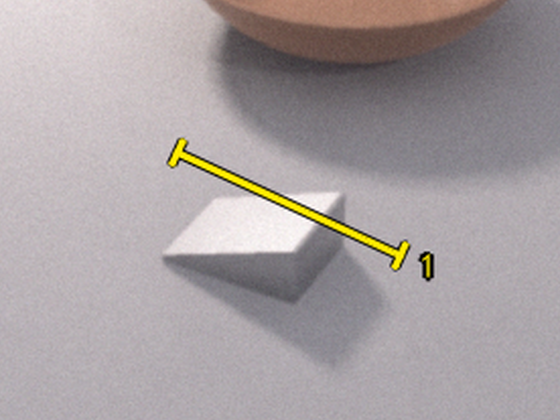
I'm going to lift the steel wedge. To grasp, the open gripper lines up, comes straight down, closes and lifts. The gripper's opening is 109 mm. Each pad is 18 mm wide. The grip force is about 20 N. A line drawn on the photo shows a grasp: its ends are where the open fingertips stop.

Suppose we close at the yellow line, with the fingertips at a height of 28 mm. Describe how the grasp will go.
The fingers miss it, and close on air.
